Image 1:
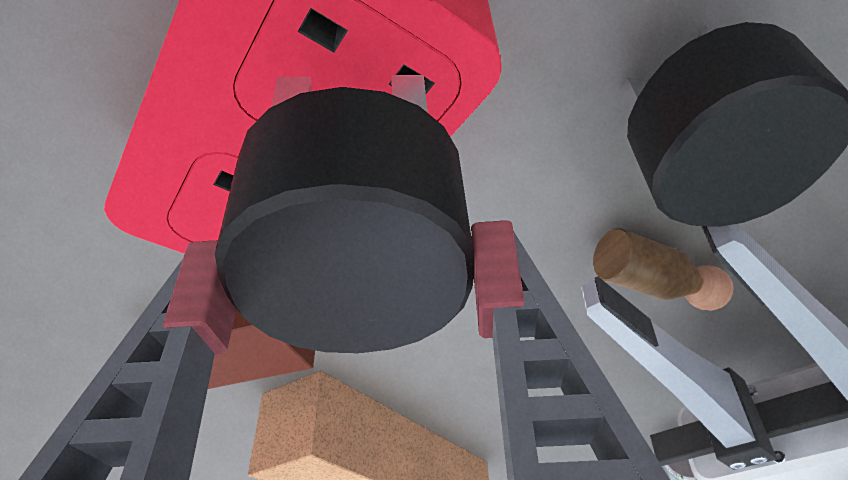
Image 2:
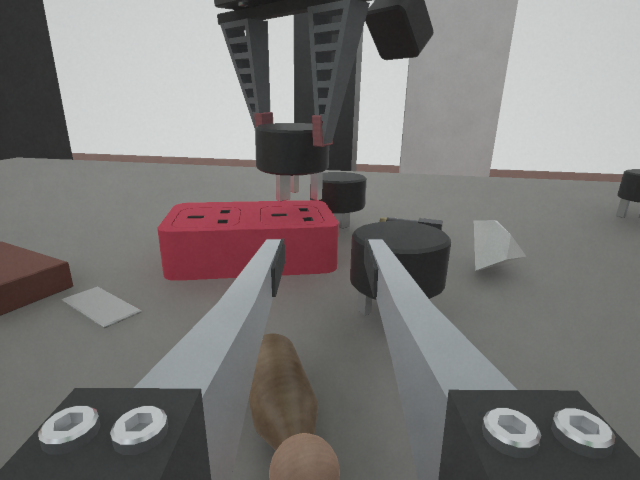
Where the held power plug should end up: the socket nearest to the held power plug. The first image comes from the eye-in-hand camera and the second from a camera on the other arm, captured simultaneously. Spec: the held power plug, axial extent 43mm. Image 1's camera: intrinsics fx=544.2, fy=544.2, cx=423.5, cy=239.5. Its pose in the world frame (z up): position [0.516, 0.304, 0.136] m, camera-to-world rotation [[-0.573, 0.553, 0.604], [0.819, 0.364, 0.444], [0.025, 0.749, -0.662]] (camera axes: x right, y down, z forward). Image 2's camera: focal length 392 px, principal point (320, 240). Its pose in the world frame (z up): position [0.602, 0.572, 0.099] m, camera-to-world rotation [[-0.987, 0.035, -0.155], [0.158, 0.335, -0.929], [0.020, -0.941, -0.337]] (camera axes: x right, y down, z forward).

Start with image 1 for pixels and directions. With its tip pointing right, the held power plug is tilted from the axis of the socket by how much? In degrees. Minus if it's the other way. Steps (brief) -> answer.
Tip at (355, 122)
30 mm back along its center line: (351, 228)
If it were straight, that would be at (345, 226)
The difference has a component of 6.6 px right
At about 5.76 px/mm, that's 6.6 / 5.76 = 1.1 mm
Its tail end leans asin(1.1 / 30) = 2° that way, so its tip points left
Answer: -2
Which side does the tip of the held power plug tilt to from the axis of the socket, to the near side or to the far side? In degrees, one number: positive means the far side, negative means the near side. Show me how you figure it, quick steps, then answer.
If it were straight, the held power plug would be seen about 37° from end-on
It's seen about 38° from end-on
Its tail end leans 38 - 37 = 1° to the far side, so its tip points to the near side
Answer: -1
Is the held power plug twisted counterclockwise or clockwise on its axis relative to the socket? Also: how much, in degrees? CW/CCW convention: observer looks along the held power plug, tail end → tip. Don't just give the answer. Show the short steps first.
Across its tip, its midline runs from (287, 123) to (422, 120)
Matched to the socket, that would run from (293, 91) to (411, 149)
So it's rolled about 34° counterclockwise
Answer: Counterclockwise, 34°
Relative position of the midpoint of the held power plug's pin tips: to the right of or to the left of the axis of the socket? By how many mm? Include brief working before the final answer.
Tip at (355, 122), socket at (347, 90)
Gap along the axis ≈ 11.4 mm
Pushed straight in, it lands at (358, 91)
Its miss has a component of 11.1 px right
Scale that way ≈ 4.51 px/mm
Offset = 11.1 / 4.51 = 2.5 mm
Answer: Right, 2.5 mm
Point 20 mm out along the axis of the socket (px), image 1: (340, 147)
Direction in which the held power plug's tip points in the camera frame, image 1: [-0.06, -0.76, 0.64]
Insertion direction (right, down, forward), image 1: [-0.03, -0.75, 0.66]
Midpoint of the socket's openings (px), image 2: (290, 214)
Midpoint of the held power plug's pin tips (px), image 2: (292, 197)
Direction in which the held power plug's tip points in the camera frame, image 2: [-0.03, 0.93, 0.38]
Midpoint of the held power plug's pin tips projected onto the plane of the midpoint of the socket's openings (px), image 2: (292, 215)
